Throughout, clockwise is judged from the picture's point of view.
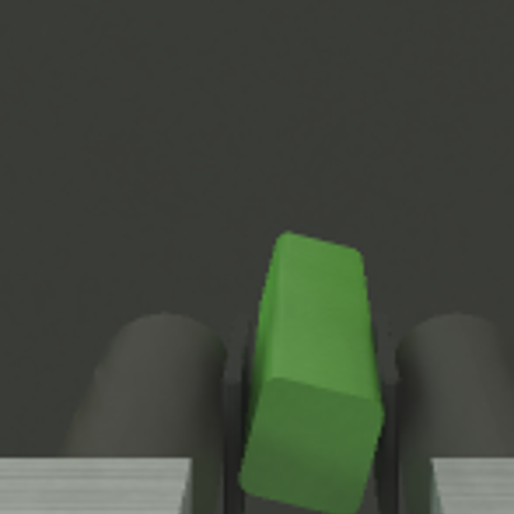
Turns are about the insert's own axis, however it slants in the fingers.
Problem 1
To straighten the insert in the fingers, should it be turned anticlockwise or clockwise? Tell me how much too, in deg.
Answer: Anticlockwise, 14 deg
